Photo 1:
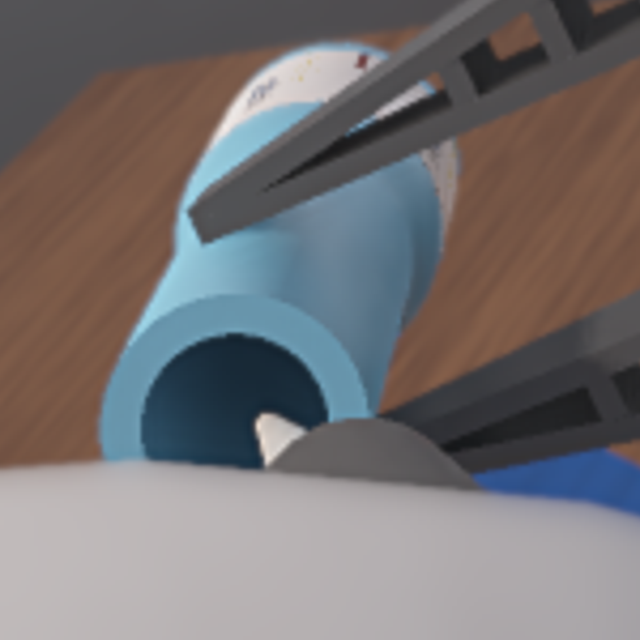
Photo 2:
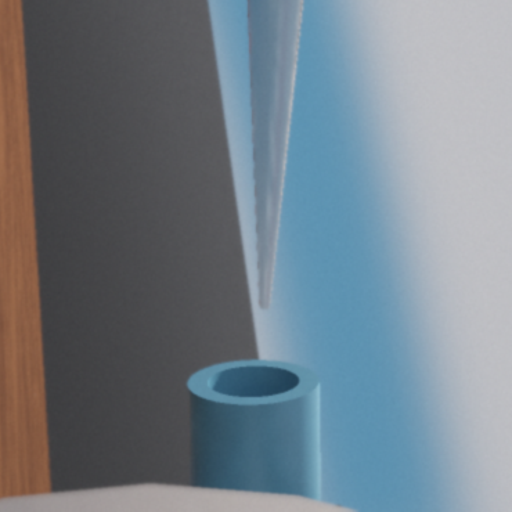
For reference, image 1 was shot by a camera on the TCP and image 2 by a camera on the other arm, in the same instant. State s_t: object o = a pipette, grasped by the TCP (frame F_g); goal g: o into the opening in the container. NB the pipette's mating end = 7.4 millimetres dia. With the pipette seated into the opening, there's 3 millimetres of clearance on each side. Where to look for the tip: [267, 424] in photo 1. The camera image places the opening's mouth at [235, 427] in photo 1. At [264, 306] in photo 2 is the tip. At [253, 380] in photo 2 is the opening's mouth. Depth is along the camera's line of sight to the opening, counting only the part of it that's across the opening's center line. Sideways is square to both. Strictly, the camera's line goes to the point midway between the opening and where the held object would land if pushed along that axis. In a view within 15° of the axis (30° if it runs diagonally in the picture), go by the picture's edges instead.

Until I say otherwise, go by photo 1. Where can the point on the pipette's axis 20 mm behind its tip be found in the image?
[300, 465]
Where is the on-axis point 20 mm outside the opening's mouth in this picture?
[199, 517]
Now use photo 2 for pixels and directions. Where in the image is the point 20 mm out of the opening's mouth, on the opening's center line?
[251, 246]
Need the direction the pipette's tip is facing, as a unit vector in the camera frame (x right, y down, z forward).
[-0.04, 0.94, 0.34]
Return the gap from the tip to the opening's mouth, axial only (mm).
12.4 mm
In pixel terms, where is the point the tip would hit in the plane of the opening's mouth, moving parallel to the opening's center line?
[265, 392]
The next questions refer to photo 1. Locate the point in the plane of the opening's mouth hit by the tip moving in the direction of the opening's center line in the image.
[286, 373]
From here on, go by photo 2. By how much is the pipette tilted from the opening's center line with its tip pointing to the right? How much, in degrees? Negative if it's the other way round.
-2.4
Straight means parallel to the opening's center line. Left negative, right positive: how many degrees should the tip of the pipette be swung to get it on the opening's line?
2.4°
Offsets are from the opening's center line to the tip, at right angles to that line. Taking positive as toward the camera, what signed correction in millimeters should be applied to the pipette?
-5.0 mm
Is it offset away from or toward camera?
Toward
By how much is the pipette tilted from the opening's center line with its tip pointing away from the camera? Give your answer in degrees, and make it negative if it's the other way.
14.6
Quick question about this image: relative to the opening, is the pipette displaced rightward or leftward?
It's displaced rightward.
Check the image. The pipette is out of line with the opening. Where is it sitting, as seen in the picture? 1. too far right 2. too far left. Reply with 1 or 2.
1
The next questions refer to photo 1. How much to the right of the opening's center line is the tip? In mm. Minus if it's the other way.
2.0
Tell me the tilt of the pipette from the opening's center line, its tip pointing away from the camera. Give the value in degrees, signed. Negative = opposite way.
12.6
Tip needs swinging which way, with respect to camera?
Toward the camera.
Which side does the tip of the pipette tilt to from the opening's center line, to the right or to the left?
left
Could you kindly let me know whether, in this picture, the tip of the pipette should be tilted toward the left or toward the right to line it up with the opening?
The tip should be tilted toward the right.
